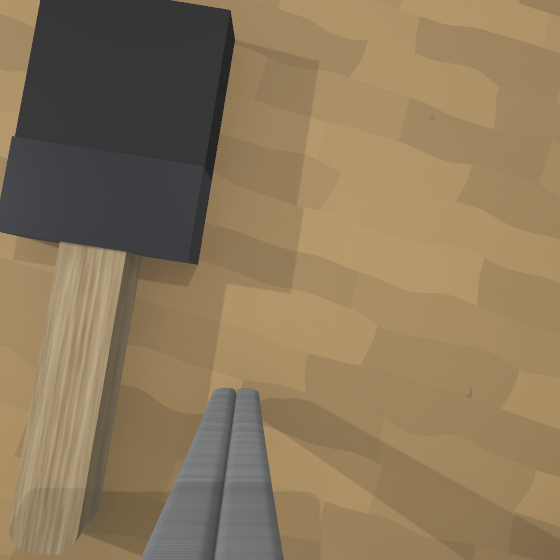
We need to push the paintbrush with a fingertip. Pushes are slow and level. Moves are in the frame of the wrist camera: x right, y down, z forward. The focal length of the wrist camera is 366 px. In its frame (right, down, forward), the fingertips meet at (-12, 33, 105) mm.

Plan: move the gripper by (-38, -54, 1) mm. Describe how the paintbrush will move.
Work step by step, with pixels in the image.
The push goes from (236, 395) to (106, 208).
In the image, it goes mostly up.
The center of mass is at (108, 217).
The push's line passes through the center of mass.
Pushing up, through the center of mass, slides it with almost no turn.
Answer: It slides along with almost no turn.
